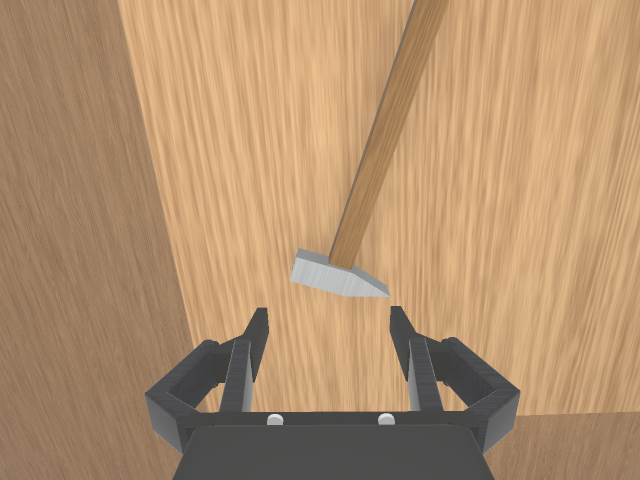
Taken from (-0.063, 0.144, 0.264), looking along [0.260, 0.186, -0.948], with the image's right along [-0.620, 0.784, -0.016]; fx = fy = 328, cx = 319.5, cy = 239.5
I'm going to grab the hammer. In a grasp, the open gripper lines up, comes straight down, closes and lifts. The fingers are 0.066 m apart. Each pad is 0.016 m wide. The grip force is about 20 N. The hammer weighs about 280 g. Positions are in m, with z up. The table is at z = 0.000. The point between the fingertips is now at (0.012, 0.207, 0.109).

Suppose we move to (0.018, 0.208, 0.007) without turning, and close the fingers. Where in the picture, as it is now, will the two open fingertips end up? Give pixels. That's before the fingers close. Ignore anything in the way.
(285, 260) and (363, 258)

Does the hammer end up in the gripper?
Yes

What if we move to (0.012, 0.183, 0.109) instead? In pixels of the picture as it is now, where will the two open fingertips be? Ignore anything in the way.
(233, 295) and (357, 294)

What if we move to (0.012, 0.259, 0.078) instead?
(340, 337) and (440, 336)

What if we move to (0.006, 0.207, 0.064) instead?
(284, 277) and (383, 275)

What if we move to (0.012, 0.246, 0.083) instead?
(325, 331) and (428, 330)

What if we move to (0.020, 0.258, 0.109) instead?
(332, 378) and (447, 377)

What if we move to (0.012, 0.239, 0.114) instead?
(315, 357) and (436, 356)

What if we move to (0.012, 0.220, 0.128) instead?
(284, 356) and (418, 354)

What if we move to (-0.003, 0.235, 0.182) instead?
(325, 455) and (523, 454)
